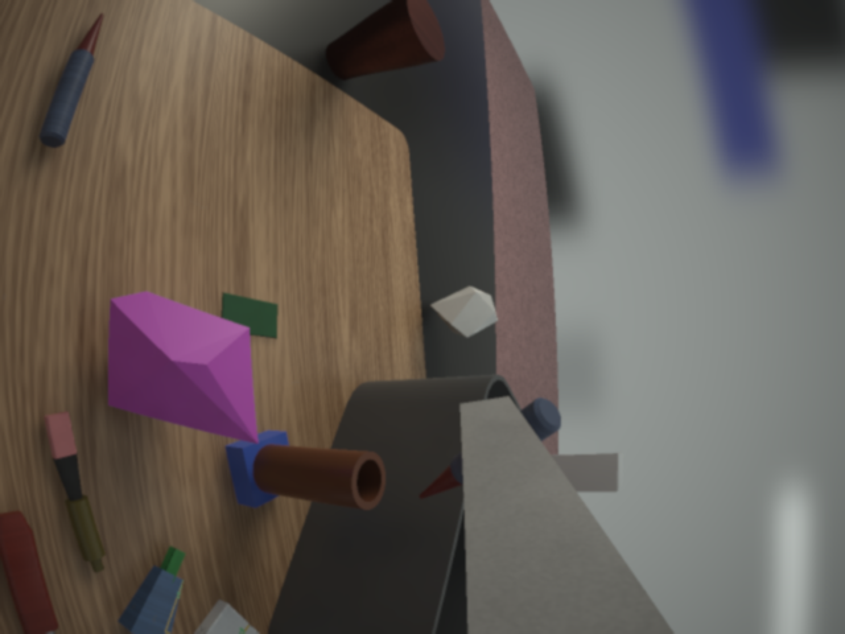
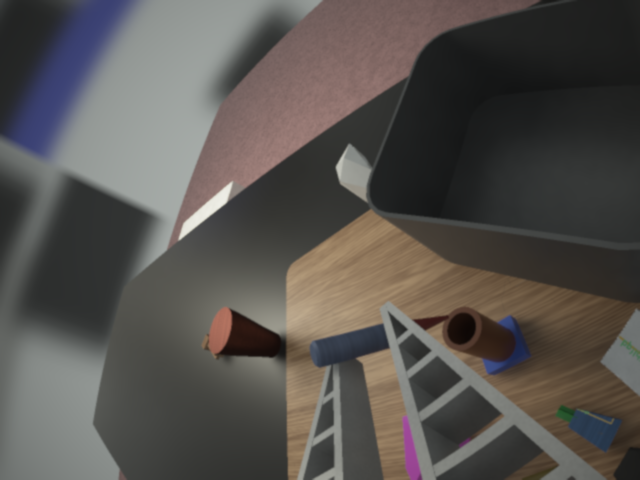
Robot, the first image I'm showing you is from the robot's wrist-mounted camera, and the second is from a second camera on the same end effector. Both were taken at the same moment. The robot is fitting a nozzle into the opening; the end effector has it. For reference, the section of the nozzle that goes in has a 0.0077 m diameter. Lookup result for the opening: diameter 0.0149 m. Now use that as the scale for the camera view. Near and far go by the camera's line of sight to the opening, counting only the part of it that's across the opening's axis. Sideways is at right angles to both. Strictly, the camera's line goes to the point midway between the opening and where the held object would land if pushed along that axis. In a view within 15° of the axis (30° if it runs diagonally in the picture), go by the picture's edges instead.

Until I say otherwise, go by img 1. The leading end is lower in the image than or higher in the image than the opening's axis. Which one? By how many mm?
lower, 3.8 mm

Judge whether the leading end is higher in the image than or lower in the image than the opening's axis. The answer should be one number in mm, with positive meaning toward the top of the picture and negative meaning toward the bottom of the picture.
-3.8

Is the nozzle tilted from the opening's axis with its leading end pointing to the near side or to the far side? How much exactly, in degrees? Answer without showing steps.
far side, 27°

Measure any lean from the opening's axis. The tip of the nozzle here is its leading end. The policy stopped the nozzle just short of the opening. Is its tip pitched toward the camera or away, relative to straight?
Its tip is pitched away from the camera.
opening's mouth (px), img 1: (369, 480)
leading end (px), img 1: (420, 496)
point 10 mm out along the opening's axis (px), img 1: (394, 483)
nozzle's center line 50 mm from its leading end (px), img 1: (532, 425)
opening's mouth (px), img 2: (461, 328)
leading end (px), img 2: (447, 316)
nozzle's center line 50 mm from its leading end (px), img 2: (331, 350)
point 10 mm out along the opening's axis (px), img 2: (450, 324)
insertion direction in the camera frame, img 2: [0.74, 0.38, 0.56]
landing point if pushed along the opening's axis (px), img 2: (468, 326)
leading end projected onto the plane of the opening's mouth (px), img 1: (369, 491)
